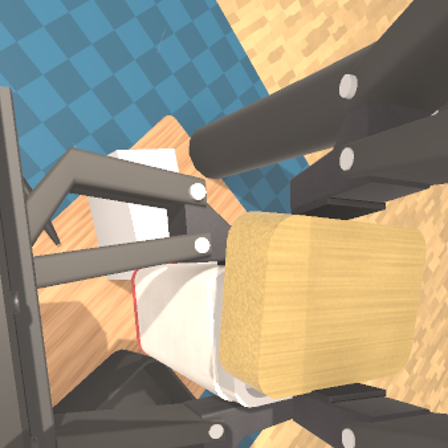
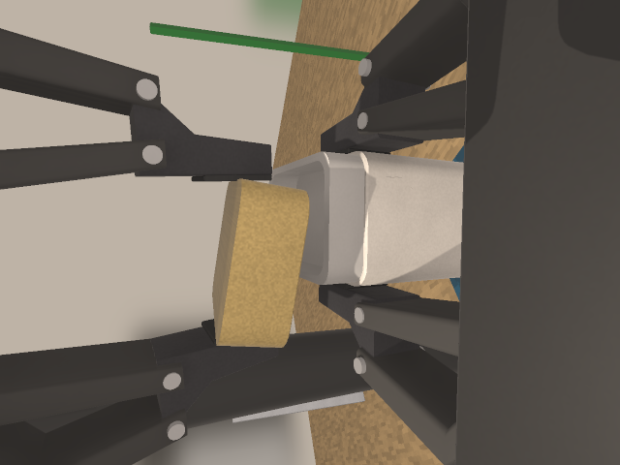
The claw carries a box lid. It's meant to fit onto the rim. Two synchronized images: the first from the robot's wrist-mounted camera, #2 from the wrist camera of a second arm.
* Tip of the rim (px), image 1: x=311, y=331
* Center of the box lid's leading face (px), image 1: x=308, y=295
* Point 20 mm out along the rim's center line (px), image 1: x=351, y=339
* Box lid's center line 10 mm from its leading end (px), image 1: x=332, y=301
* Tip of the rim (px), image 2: x=292, y=218
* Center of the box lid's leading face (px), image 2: x=276, y=255
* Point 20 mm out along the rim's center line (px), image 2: x=237, y=217
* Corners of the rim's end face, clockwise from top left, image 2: x=268, y=170, x=330, y=148, x=328, y=288, x=268, y=265
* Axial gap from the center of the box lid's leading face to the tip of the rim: 7.9 mm
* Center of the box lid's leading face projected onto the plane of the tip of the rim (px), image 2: x=298, y=254
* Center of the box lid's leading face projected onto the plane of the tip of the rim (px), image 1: x=294, y=293

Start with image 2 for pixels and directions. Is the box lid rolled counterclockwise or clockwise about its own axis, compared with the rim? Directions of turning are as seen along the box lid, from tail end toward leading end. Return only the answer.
Clockwise

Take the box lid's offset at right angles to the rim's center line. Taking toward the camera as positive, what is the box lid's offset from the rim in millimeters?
4.8 mm

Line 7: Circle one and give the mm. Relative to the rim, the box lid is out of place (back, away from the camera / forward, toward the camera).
Forward, toward the camera, 4.8 mm

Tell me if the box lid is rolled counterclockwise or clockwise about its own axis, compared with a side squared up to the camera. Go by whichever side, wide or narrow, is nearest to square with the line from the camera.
Clockwise

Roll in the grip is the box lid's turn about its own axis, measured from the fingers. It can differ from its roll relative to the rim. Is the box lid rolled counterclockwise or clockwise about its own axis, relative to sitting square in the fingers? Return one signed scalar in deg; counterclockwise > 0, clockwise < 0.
+1

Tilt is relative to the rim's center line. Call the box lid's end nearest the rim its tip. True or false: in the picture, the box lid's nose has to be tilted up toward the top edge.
True

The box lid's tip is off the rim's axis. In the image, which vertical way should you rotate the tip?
Up

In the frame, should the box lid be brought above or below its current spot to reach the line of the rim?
Above

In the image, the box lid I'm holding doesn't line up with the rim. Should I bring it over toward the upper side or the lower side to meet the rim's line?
upper

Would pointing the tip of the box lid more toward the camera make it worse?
Yes

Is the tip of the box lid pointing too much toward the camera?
Yes

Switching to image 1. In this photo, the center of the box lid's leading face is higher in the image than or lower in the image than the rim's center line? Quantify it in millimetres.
Higher, 10.6 mm

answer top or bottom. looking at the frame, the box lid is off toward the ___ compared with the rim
top
